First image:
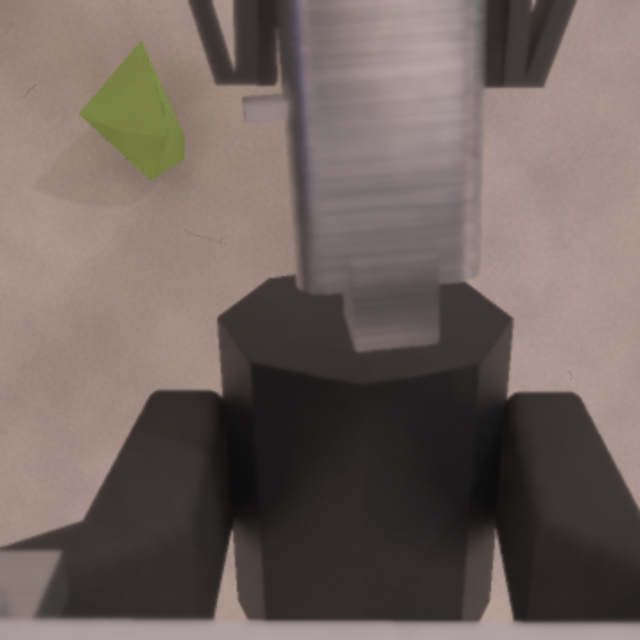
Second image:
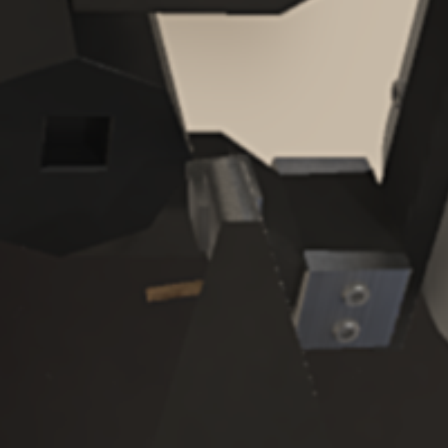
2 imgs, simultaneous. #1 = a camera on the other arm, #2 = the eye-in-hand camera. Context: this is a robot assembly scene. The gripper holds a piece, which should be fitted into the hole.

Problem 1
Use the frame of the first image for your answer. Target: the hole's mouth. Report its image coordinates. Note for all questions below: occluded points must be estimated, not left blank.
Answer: (393, 320)
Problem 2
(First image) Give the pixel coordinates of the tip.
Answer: (390, 330)
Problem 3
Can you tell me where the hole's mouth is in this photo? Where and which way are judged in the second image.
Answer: (76, 144)
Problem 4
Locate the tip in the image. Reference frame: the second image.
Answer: (217, 179)
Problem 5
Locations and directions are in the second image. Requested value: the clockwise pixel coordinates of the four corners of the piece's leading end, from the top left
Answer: (186, 160), (247, 152), (246, 197), (187, 205)
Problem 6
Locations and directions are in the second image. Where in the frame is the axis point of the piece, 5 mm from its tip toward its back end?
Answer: (224, 205)
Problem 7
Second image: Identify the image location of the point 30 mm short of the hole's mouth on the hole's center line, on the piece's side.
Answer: (102, 311)
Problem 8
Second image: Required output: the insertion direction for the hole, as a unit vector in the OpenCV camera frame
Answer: [-0.19, -0.61, 0.77]
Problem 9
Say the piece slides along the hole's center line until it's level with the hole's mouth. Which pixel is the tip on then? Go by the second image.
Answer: (208, 147)
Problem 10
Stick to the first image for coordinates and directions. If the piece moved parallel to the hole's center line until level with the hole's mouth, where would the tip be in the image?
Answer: (389, 391)
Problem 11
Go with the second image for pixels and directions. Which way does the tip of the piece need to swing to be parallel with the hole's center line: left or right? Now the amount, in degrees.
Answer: 0°
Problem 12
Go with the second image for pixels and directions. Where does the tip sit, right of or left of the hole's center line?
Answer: right
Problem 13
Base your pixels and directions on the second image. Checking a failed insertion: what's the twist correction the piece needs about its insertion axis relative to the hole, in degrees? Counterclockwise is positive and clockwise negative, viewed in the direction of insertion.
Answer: -8°
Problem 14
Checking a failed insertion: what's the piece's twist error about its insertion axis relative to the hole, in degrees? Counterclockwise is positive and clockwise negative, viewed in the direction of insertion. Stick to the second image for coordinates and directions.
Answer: 8°
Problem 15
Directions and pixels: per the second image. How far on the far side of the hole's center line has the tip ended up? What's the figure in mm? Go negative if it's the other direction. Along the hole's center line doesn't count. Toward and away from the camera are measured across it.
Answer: 5
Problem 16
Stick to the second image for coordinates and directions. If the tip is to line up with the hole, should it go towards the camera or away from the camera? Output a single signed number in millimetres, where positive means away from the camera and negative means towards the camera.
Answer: -5
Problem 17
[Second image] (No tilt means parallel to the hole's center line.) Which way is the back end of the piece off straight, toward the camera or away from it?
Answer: Away from the camera, by 3°.
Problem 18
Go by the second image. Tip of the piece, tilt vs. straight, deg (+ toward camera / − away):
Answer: 3°
